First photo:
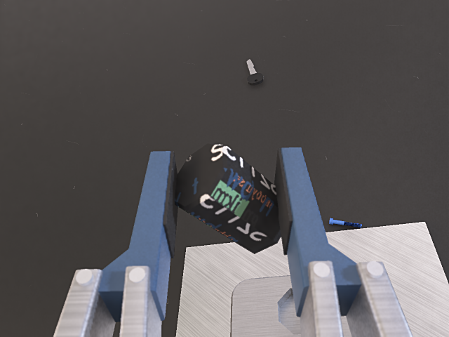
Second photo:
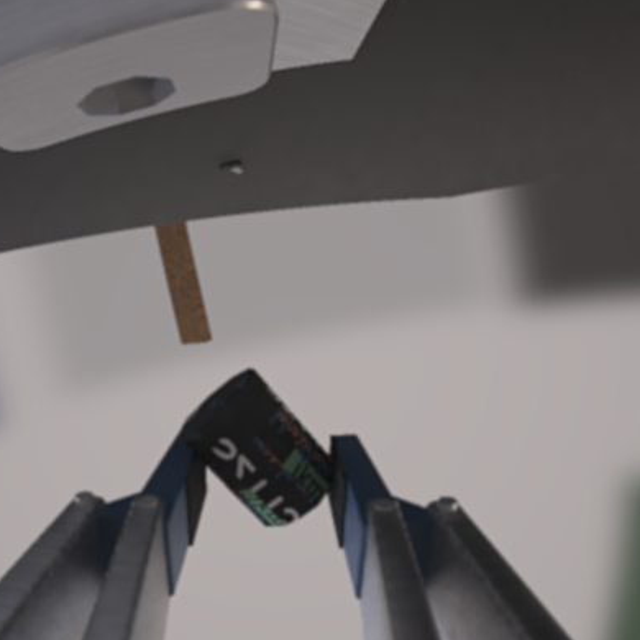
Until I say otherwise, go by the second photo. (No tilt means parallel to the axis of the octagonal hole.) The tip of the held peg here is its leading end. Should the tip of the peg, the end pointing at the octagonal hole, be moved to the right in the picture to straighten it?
Yes

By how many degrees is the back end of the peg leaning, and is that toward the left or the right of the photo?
27°, toward the right.

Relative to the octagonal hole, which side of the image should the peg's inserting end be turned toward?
Right

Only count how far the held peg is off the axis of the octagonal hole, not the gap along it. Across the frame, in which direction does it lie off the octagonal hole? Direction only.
right

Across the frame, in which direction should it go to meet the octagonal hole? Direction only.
left
